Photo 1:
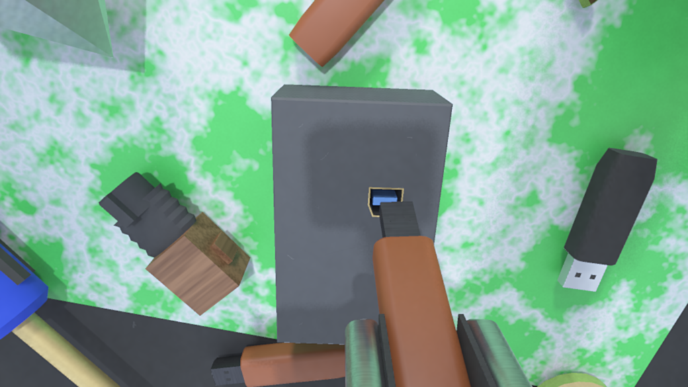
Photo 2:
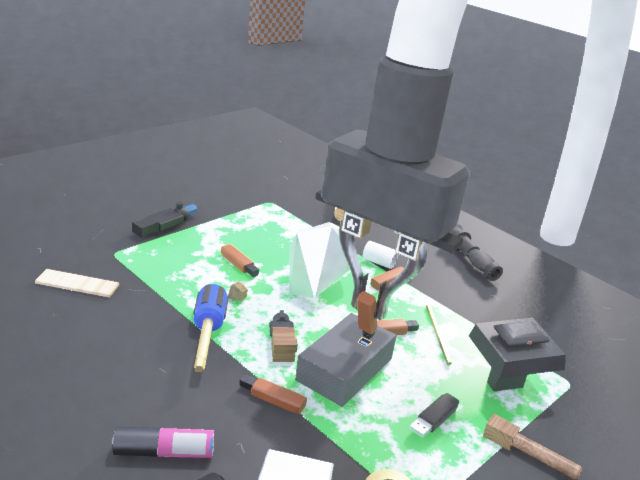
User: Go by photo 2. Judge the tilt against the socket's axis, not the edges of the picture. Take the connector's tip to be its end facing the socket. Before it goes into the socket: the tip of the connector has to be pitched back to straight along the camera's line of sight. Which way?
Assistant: Toward the lens
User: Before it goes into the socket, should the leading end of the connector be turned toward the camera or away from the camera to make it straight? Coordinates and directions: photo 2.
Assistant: toward
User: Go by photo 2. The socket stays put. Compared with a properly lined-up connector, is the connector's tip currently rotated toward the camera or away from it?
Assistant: The tip is rotated 23° away from the camera.
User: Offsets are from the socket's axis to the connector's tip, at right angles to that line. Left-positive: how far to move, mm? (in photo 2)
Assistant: 1.9 mm
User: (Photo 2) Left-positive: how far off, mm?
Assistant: -1.9 mm
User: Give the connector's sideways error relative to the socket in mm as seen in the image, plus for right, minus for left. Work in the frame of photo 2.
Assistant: +1.9 mm
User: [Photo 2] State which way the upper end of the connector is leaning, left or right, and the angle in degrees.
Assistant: Left, 6 degrees
